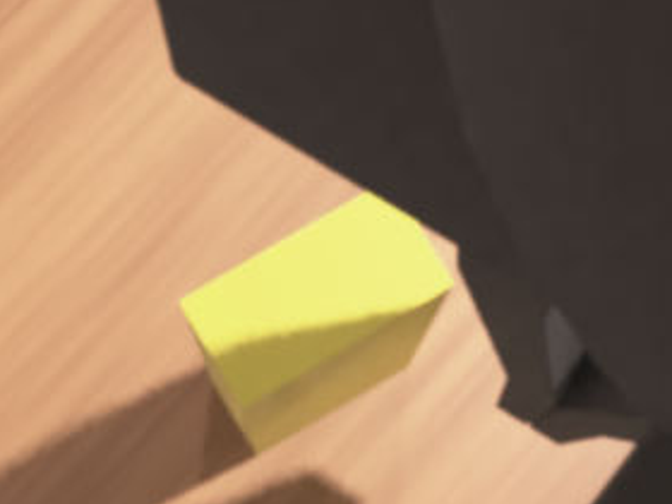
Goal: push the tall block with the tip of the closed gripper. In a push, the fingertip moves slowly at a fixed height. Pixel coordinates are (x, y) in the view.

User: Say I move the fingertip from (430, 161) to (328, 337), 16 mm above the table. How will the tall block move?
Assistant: It slides along with almost no turn.

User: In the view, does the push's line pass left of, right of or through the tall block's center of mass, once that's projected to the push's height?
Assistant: Through it

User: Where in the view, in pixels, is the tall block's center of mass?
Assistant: (312, 340)

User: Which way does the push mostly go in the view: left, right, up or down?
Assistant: down
